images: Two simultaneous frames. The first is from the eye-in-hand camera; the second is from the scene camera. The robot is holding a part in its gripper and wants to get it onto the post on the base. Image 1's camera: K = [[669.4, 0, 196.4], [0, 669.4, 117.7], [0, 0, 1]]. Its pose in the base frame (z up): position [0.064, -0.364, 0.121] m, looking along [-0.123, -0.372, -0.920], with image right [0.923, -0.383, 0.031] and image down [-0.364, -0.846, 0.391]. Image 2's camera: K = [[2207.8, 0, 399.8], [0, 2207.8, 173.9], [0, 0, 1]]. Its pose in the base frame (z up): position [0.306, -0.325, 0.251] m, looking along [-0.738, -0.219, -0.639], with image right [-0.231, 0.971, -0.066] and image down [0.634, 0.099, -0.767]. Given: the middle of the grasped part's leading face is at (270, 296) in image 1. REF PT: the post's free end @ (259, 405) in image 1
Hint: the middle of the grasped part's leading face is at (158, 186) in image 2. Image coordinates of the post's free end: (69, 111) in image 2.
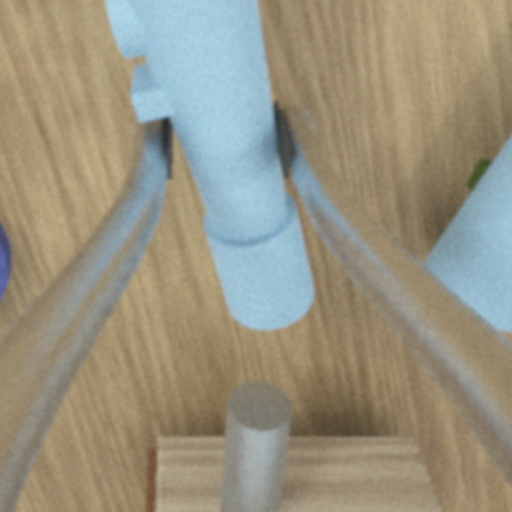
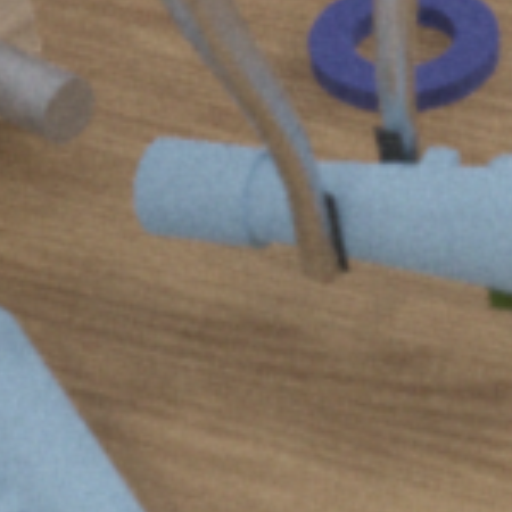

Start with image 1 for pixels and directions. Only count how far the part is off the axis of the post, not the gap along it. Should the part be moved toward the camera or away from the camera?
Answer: toward the camera

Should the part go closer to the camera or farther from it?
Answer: Closer

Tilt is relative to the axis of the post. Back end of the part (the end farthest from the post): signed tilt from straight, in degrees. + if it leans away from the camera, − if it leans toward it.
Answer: -9.4°

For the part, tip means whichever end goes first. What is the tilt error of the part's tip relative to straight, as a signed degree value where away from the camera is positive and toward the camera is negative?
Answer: +9.4°

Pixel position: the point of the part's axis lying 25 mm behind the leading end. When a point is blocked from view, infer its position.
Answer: (242, 190)

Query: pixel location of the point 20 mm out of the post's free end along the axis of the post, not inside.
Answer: (268, 320)

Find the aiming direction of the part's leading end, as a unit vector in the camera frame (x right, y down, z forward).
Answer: [0.24, 0.84, 0.48]

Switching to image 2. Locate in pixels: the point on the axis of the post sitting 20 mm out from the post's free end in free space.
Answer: (156, 153)

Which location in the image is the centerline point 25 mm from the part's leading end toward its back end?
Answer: (294, 203)

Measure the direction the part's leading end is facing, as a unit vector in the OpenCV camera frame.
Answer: [-0.92, -0.11, 0.39]

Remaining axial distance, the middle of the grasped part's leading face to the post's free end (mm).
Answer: 20.4 mm

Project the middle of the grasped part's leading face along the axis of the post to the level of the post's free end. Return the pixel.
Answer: (70, 142)

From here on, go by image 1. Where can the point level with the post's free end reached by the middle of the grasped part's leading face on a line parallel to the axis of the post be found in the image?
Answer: (262, 381)

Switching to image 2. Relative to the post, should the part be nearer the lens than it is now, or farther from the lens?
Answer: Nearer

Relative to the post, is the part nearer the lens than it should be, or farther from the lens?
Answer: Farther
